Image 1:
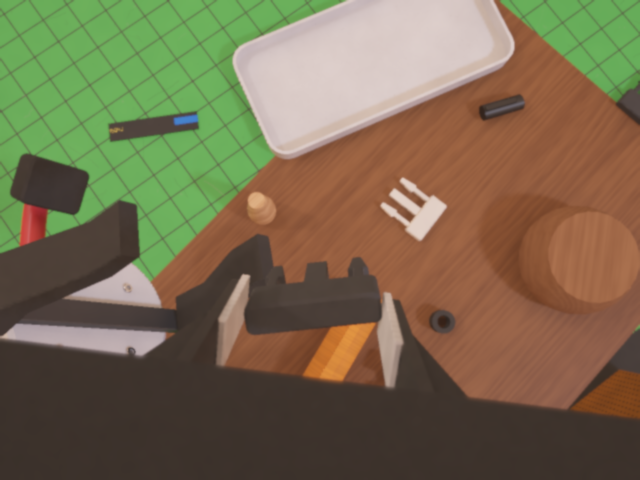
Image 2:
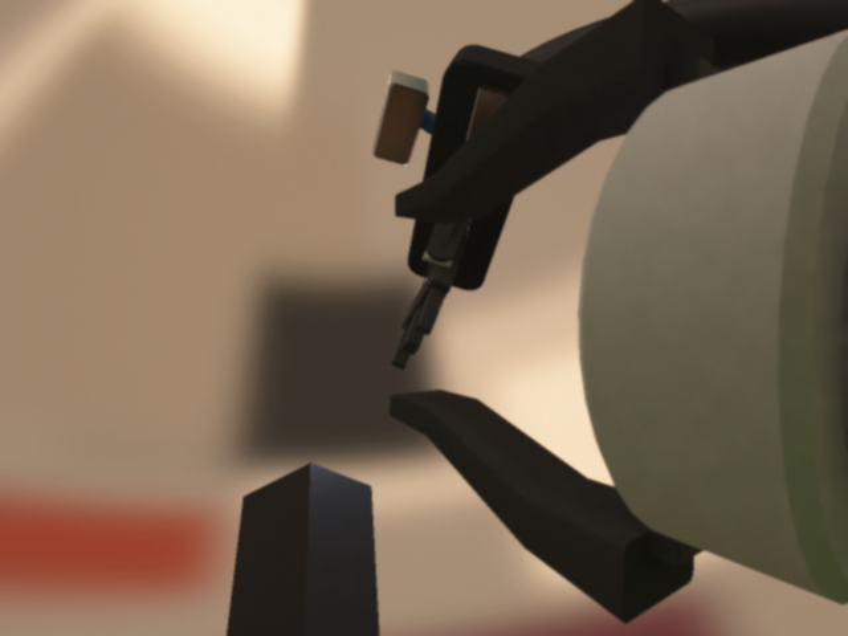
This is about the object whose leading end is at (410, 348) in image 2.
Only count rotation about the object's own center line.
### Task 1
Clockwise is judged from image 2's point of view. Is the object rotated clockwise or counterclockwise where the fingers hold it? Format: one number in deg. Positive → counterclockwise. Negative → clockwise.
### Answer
-14
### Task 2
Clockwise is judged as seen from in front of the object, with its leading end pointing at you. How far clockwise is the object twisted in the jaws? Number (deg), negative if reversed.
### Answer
14
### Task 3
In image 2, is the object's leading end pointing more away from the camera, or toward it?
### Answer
toward
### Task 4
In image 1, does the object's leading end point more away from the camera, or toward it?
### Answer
away
